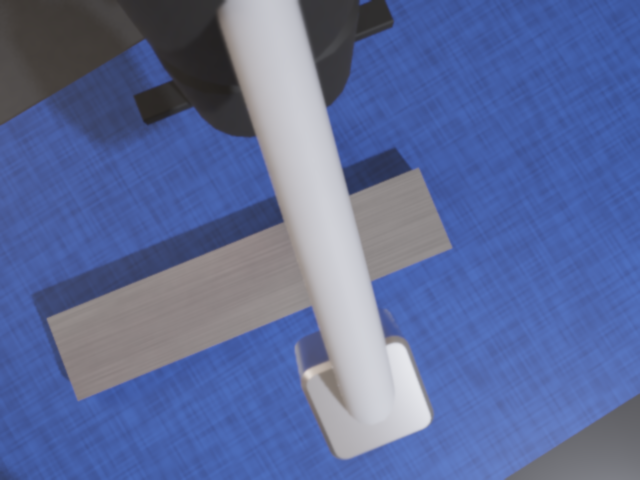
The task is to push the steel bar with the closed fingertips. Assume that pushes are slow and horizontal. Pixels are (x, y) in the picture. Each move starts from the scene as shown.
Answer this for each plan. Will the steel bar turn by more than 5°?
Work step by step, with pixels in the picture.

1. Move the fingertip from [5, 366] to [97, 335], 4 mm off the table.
Center of mass: [251, 282]
Looking along the push, its line passes 1 mm right of the center of mass.
That leaves almost no lever to turn it.
Answer: No.

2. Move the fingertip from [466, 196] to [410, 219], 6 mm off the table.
Center of mass: [251, 282]
The line of the push goes through the center of mass.
That leaves almost no lever to turn it.
Answer: No.

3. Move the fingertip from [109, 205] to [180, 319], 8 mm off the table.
Center of mass: [251, 282]
Looking along the push, its line passes 39 mm right of the center of mass.
Pushing on the right turns it counterclockwise.
Answer: Yes.

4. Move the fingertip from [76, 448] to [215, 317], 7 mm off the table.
Center of mass: [251, 282]
The line of the push goes through the center of mass.
The fingertip meets that side 69° from head-on, so it slides along it, and the force ends up left of the center of mass.
That turns it clockwise.
Answer: Yes.

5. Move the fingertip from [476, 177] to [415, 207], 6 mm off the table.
Center of mass: [251, 282]
Looking along the push, its line passes 2 mm left of the center of mass.
That leaves almost no lever to turn it.
Answer: No.

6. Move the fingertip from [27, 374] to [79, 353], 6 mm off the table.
Center of mass: [251, 282]
The line of the push goes through the center of mass.
That leaves almost no lever to turn it.
Answer: No.

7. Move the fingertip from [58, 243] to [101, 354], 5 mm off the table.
Center of mass: [251, 282]
Looking along the push, its line passes 82 mm right of the center of mass.
Pushing on the right turns it counterclockwise.
Answer: Yes.

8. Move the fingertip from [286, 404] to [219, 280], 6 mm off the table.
Center of mass: [251, 282]
Looking along the push, its line passes 13 mm left of the center of mass.
Pushing on the left turns it clockwise.
Answer: Yes.
